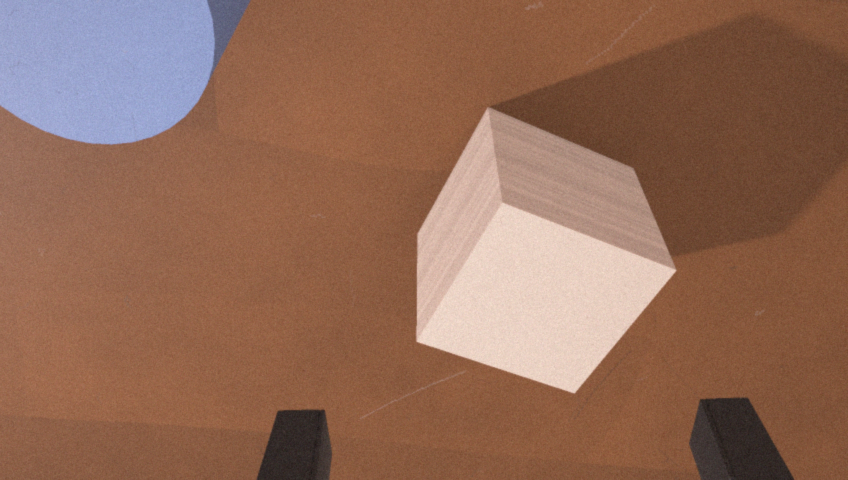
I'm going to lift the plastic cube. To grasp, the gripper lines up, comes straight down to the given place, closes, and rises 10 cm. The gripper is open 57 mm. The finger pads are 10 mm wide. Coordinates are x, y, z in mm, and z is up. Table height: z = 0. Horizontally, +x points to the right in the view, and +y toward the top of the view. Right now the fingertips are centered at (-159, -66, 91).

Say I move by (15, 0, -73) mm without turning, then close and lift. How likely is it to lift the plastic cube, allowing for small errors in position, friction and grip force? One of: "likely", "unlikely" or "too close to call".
unlikely

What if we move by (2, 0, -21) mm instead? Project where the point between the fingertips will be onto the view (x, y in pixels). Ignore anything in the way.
(510, 335)

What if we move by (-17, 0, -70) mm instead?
(409, 186)

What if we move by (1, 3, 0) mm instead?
(515, 414)
